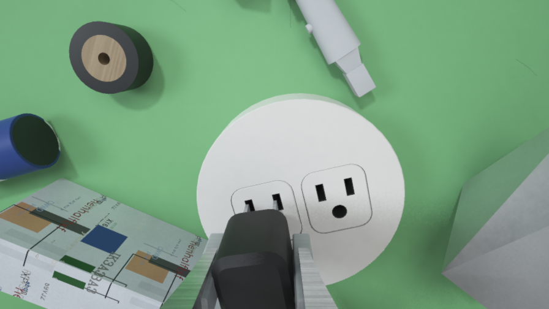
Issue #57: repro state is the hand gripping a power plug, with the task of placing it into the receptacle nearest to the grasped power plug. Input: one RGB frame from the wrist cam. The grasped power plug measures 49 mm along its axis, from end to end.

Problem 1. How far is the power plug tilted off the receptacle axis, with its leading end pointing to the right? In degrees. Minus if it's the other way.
1
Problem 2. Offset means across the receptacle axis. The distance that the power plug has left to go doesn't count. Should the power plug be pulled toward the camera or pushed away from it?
pulled
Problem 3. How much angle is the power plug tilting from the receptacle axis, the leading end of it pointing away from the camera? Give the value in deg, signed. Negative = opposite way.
0
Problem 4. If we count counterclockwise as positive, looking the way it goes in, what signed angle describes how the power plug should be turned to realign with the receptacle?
4°
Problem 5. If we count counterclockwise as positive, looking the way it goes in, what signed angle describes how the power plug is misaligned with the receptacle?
-4°
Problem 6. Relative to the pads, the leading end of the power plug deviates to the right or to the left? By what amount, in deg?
1° right
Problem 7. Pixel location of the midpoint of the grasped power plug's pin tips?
(264, 218)
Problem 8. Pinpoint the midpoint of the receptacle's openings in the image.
(266, 215)
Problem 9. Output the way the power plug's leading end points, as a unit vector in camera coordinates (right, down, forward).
[0.04, -0.31, 0.95]
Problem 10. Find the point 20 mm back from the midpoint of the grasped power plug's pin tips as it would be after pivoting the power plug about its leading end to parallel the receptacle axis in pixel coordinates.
(261, 243)
